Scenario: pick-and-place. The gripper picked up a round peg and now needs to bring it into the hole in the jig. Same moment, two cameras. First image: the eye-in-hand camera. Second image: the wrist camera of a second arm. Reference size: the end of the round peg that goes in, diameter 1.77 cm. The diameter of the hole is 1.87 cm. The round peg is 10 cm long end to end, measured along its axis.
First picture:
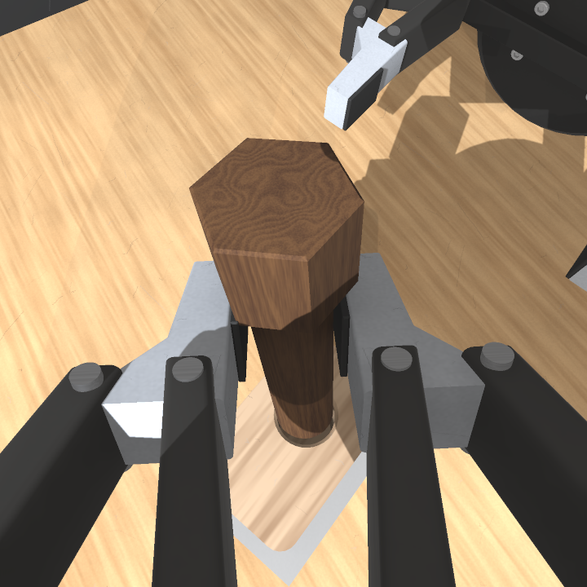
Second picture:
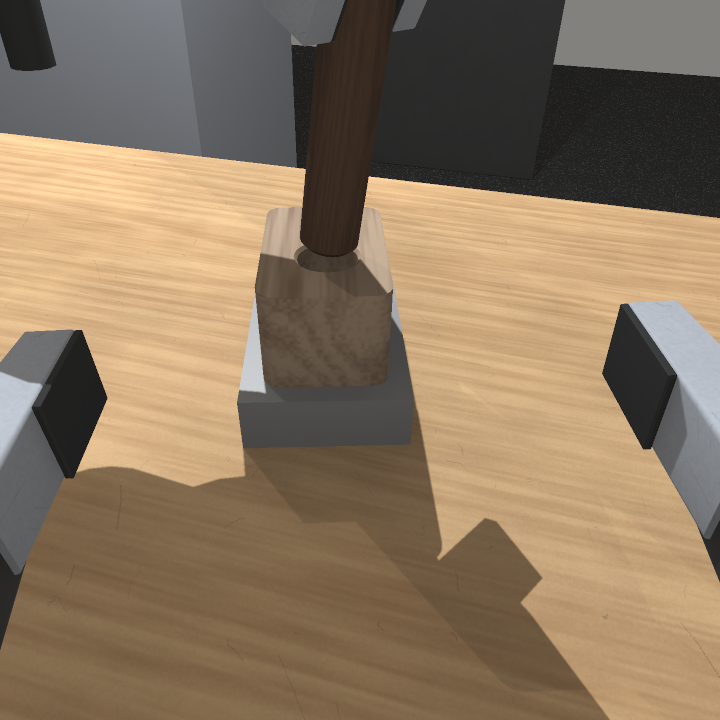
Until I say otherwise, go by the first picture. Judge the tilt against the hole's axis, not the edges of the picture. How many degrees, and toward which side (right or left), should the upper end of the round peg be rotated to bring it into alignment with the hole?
3.0° to the right

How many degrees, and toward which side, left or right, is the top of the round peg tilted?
3.0 degrees, left

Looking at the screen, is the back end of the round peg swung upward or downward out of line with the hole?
upward
